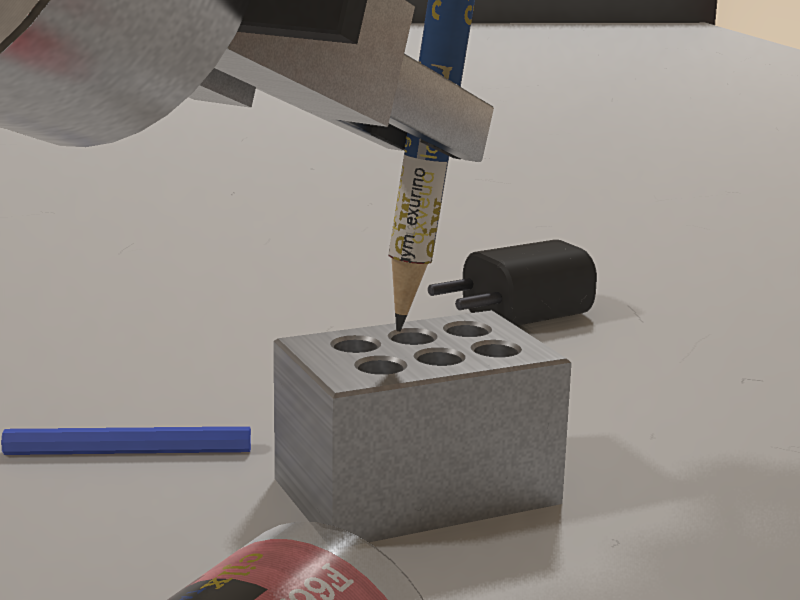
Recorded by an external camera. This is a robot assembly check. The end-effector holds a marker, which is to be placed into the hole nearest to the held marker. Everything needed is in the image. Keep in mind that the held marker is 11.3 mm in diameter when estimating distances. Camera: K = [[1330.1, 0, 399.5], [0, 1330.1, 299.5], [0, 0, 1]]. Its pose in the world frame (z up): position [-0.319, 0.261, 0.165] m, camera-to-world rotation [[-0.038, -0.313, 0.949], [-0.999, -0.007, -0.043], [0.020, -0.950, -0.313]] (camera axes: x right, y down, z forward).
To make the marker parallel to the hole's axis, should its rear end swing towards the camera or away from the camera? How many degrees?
towards, 5°

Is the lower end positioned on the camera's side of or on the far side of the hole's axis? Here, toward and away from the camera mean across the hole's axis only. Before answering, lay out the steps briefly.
Lower end at (398, 331), hole at (380, 364)
Gap along the axis ≈ 8.1 mm
Pushed straight in, it lands at (397, 360)
Its miss has a component of 4.6 px away from the camera
Scale that way ≈ 1.38 px/mm
Offset = 4.6 / 1.38 = 3.3 mm
=> far side

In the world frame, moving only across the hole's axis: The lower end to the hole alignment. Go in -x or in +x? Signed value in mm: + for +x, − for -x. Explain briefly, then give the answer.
Move right ≈ -4.4 mm, along [-0.04, -1.00, 0.00]
Move away from the camera ≈ -3.3 mm, along [1.00, -0.04, 0.00]
x: -4.4 × -0.04 + -3.3 × 1.0 = -3.1 mm
=> -3.1

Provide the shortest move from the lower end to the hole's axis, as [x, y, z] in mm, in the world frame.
[-3.2, 4.5, 0.0]

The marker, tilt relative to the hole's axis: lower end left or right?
left

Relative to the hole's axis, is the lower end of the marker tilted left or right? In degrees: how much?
left, 8°

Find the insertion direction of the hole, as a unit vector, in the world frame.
[0.00, 0.00, -1.00]

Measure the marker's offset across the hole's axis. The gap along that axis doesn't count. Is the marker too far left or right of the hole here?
right

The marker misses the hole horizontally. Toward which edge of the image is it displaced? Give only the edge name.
right

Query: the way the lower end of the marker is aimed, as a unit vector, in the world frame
[-0.08, 0.14, -0.99]
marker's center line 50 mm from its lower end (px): (429, 139)
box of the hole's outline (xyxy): [357, 356, 403, 373]
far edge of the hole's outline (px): (381, 356)
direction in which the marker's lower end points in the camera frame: [-0.15, 0.96, 0.22]
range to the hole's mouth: 34.3 cm
